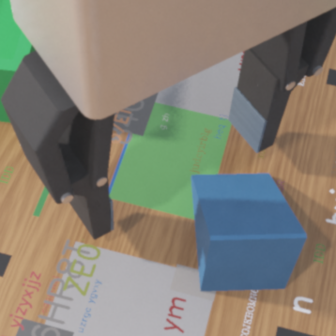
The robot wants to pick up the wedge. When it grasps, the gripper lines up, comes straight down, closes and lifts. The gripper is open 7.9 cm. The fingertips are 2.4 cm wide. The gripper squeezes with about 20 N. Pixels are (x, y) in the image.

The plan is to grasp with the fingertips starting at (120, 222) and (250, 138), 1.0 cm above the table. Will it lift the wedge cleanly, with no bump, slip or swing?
No
